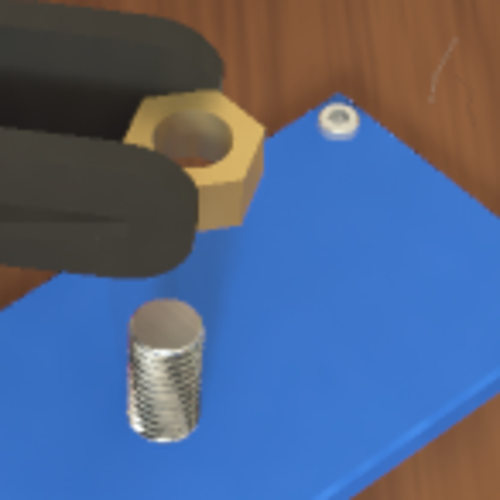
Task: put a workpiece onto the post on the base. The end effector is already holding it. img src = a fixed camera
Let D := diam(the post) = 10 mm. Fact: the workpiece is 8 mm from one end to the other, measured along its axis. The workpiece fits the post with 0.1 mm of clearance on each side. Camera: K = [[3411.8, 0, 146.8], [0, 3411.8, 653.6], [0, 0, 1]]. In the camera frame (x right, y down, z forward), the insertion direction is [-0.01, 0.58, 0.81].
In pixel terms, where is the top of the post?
(166, 324)
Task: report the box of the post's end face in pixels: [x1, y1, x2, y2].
[129, 297, 202, 352]
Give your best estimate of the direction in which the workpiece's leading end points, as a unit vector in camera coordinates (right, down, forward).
[-0.01, 0.59, 0.81]
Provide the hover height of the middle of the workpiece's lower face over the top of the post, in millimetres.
21.3
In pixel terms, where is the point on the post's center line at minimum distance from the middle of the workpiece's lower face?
(168, 212)
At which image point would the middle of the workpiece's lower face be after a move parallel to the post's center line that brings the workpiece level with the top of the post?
(187, 298)
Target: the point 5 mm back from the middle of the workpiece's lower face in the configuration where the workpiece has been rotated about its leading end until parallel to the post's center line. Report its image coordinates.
(192, 158)
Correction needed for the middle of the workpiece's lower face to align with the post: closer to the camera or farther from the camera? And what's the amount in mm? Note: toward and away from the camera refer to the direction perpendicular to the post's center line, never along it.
4.7 mm closer
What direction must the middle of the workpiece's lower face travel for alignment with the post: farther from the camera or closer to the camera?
closer
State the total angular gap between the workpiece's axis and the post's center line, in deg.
0
